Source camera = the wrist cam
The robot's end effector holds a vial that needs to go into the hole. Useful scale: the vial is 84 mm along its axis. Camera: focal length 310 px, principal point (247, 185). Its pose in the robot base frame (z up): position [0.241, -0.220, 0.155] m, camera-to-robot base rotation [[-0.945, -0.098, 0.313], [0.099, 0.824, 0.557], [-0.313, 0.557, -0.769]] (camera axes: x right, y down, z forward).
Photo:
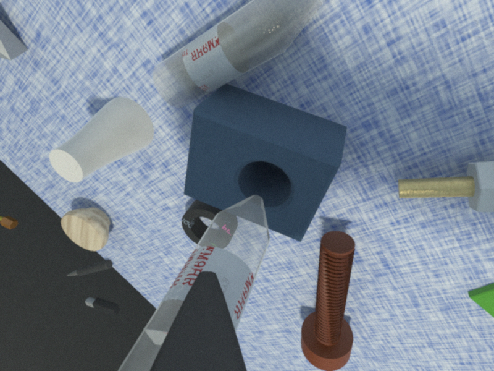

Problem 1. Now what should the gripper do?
It's lined up and straight, so slide it straight in.
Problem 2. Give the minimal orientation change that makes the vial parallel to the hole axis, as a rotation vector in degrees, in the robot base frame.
[0, 0, 0]
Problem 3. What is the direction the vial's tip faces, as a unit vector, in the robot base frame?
[-0.01, 0.00, -1.00]
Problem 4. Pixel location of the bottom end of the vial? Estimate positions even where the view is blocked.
(256, 200)
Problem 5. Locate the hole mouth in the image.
(263, 187)
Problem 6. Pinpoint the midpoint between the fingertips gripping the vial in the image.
(205, 299)
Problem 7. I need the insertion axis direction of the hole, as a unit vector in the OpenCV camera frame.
[0.31, -0.56, 0.77]
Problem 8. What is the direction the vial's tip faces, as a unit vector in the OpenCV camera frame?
[0.32, -0.56, 0.77]
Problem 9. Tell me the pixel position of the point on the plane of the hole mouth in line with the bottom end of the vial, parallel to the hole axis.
(263, 187)
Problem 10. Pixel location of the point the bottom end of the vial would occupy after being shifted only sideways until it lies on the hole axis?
(256, 200)
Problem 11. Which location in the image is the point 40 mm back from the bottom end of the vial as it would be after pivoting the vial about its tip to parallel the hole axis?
(223, 268)
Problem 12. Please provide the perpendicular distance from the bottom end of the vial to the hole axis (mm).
0 mm
